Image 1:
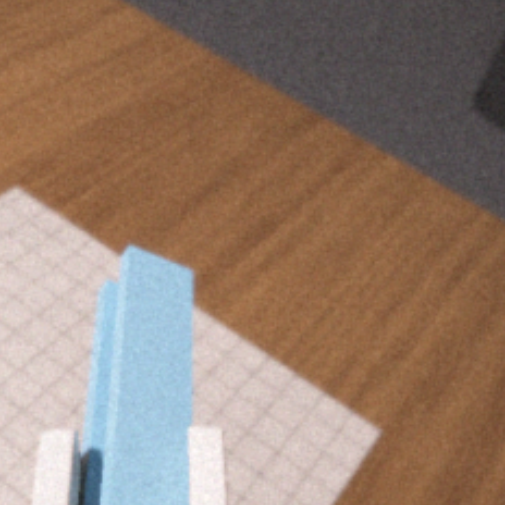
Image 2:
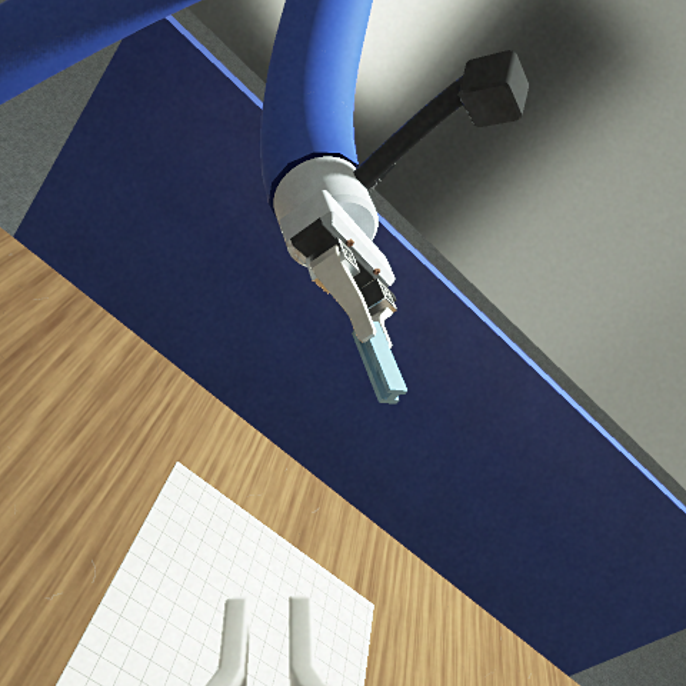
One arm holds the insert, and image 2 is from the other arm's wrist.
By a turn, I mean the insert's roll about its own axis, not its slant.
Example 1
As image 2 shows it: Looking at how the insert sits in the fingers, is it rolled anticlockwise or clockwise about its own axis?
anticlockwise
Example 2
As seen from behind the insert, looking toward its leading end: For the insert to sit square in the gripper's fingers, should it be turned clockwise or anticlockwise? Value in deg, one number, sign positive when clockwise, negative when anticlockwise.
-29
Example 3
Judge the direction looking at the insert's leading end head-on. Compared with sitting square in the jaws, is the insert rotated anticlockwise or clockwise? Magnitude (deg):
anticlockwise, 29°
